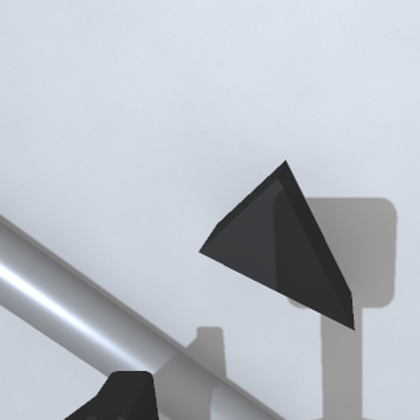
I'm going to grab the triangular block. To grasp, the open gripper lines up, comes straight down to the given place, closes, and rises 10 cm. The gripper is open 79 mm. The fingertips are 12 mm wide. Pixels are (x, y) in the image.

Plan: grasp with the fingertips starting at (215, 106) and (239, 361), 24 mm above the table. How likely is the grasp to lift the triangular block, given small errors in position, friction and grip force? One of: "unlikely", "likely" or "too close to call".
too close to call
